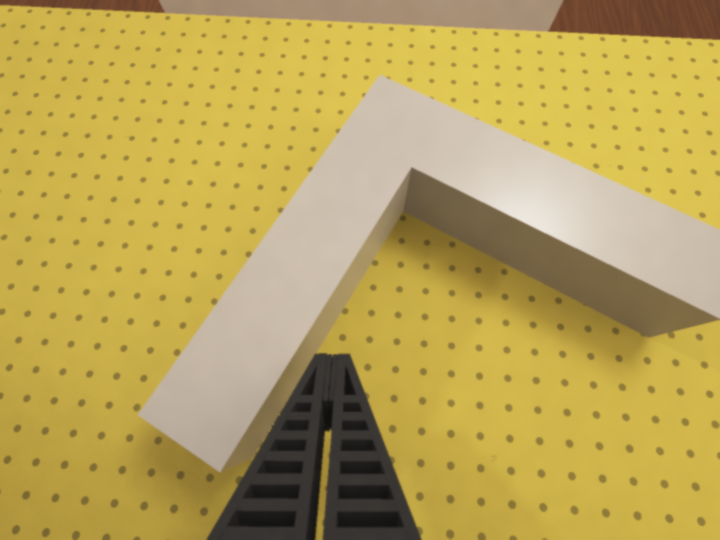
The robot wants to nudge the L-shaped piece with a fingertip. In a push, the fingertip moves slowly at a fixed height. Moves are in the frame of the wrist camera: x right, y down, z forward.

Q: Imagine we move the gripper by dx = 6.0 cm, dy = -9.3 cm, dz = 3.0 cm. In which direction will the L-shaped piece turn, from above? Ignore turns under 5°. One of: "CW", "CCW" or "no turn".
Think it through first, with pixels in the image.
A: The push goes from (333, 369) to (493, 111).
In the image, it goes mostly up.
The center of mass is at (419, 244). Projected to the push's height, it's at (423, 232).
The push's line passes through the center of mass.
Pushing up, through the center of mass, slides it with almost no turn.
Answer: no turn

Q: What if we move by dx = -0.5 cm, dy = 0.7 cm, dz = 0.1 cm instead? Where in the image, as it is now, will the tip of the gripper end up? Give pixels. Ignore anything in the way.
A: (319, 391)

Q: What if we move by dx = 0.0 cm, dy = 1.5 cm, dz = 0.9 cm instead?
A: (335, 407)
